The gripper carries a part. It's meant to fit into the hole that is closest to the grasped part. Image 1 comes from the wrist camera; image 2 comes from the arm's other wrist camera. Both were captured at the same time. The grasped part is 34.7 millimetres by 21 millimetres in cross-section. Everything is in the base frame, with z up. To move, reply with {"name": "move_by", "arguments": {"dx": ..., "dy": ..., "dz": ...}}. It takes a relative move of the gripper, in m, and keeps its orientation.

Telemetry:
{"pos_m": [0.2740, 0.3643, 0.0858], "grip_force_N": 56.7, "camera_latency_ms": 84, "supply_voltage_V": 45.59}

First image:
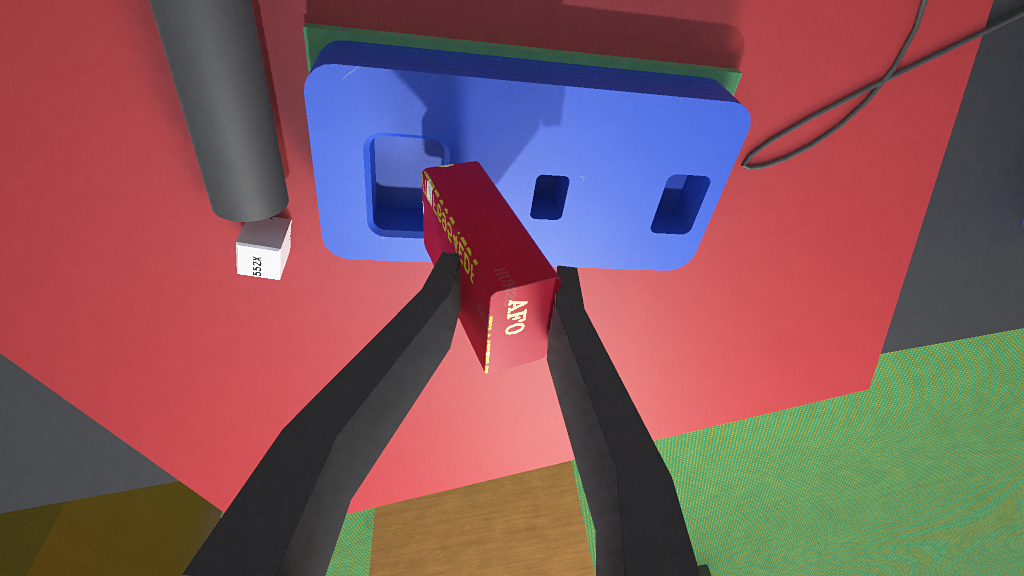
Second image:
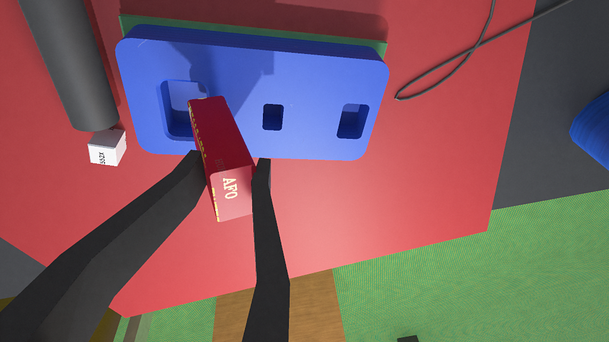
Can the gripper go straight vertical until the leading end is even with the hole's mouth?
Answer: {"name": "move_by", "arguments": {"dx": 0.0000, "dy": 0.0000, "dz": -0.0134}}
